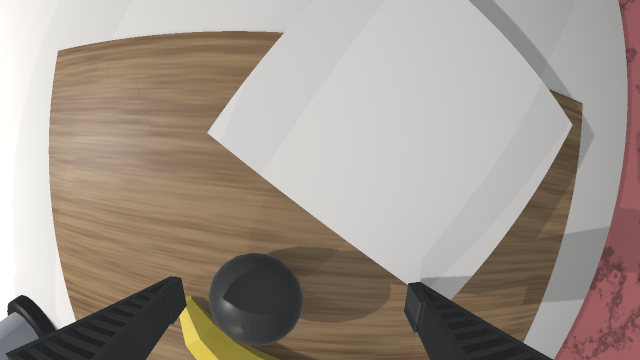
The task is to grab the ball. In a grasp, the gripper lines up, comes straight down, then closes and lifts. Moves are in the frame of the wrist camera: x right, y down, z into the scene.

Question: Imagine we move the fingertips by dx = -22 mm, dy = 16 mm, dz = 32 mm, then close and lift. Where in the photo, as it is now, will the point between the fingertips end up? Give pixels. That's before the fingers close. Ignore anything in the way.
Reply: (255, 300)

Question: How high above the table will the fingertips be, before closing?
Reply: 27 mm

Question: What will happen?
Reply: It's held firmly, and lifts cleanly.
